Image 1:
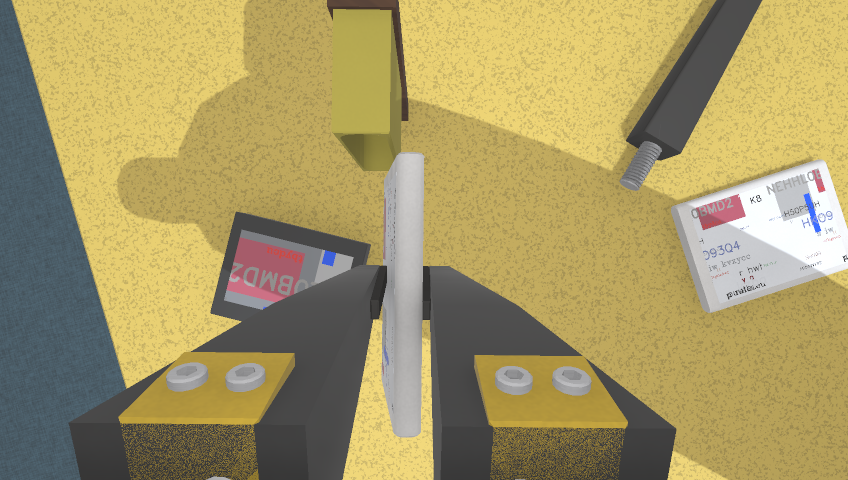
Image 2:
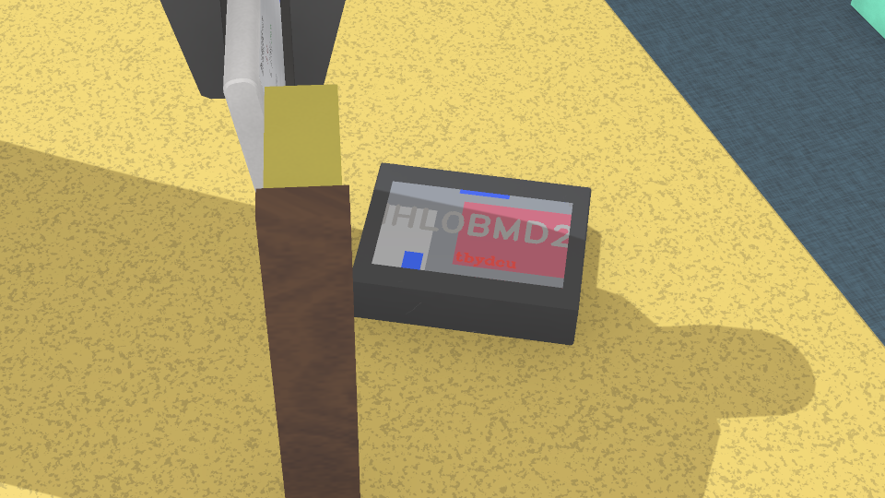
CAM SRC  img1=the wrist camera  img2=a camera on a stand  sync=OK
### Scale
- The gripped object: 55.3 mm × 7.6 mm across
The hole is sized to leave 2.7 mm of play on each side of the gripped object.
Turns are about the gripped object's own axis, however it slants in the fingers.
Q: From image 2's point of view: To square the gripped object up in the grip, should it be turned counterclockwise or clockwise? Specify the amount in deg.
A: clockwise, 9°
